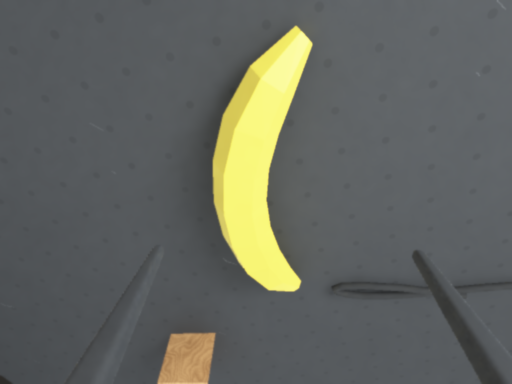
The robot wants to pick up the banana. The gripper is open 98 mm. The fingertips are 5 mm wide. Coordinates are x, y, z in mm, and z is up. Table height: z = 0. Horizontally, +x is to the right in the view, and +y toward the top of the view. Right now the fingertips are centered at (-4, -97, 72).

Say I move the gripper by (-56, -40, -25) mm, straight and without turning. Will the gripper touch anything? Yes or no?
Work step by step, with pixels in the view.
Path of the gripper's tip: (287, 251) to (176, 269)
Height above the table: 72 mm to 46 mm
Nothing is in the way.
Answer: No
